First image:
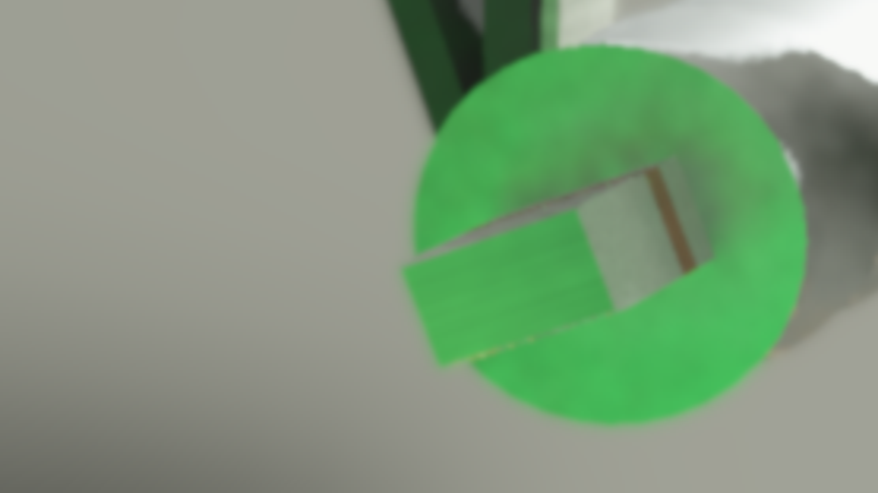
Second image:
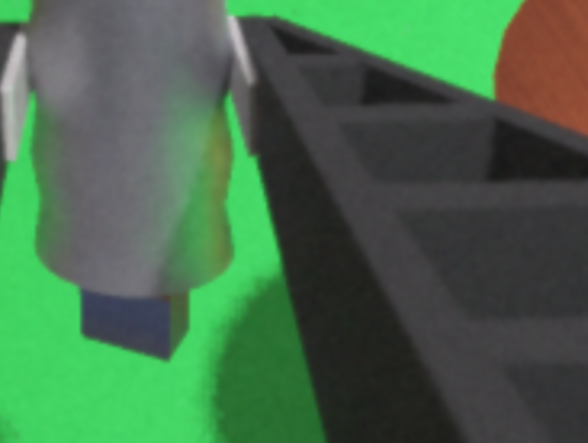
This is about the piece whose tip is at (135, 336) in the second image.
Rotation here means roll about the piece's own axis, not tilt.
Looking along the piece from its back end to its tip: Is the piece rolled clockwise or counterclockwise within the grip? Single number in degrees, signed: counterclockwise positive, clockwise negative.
-26
